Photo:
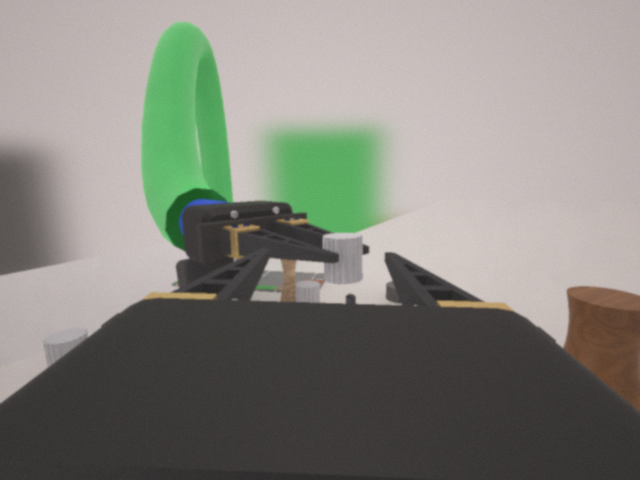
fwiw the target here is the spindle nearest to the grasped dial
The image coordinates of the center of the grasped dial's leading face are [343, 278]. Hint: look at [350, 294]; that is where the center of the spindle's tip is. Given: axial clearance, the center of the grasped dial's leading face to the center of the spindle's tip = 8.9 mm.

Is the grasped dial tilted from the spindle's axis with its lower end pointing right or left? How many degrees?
right, 1.1 degrees
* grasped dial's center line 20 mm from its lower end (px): [342, 242]
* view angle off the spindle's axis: 69.8 degrees
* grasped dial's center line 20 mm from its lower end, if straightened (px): [343, 242]
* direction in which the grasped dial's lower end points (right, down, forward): [0.03, 0.99, 0.17]
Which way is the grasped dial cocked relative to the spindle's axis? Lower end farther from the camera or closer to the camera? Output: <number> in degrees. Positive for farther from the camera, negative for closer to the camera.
-1.0
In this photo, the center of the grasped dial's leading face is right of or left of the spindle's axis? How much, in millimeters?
left, 4 mm
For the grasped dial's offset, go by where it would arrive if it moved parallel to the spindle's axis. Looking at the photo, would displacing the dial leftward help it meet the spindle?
No
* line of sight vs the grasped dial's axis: 73.5 degrees
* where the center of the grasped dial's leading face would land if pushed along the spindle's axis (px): [343, 294]
